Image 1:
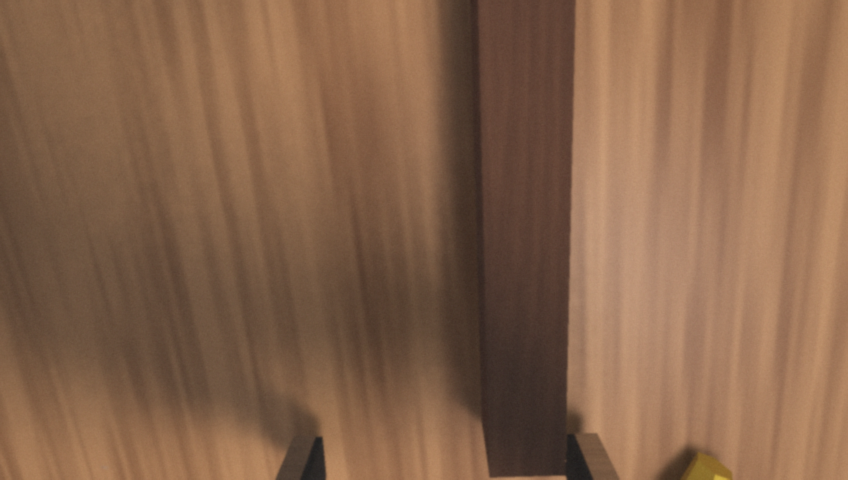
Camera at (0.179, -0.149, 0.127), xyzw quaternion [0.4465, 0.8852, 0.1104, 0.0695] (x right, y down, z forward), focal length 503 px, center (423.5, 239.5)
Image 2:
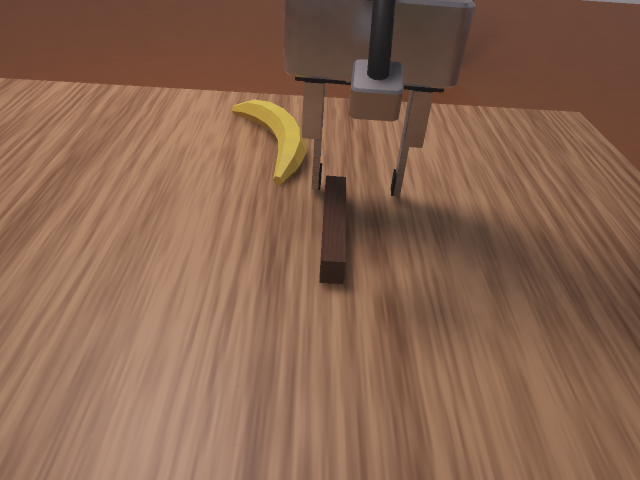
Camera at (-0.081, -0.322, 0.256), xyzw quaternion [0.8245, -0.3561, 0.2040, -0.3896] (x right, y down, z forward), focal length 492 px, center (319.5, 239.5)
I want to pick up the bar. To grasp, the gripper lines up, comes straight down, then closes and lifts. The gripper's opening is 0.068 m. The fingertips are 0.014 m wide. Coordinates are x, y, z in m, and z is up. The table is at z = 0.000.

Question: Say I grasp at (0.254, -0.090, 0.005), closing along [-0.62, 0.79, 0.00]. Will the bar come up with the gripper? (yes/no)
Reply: no
